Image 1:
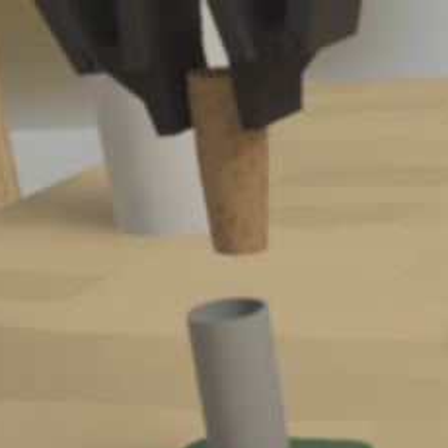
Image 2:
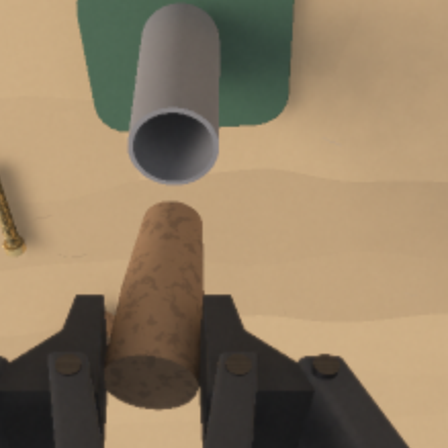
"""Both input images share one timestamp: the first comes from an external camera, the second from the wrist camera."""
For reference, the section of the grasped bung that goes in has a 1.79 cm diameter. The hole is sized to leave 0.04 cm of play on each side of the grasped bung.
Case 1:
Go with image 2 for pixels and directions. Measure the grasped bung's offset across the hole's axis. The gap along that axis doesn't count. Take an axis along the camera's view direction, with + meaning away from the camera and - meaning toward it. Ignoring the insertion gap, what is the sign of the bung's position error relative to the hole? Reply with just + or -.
+
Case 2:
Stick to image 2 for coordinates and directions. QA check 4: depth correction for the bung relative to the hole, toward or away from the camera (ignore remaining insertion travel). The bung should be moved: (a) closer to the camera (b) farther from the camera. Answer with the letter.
a
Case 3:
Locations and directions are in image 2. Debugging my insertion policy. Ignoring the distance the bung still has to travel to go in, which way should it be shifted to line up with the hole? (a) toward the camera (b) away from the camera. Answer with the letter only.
a
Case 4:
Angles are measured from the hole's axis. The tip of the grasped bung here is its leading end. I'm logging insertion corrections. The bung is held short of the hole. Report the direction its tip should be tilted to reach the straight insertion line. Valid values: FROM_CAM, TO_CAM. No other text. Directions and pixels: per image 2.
FROM_CAM
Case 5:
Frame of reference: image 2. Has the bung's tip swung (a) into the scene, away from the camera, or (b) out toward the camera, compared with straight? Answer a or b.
b
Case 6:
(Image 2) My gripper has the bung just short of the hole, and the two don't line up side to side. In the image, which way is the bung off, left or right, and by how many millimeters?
Right, 1.0 mm
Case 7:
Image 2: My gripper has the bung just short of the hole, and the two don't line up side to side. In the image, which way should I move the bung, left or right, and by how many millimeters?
Left, 1.0 mm
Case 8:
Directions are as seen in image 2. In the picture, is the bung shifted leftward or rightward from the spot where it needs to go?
It's shifted rightward.
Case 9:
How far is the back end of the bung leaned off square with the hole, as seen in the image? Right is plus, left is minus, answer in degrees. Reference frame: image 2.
-3°
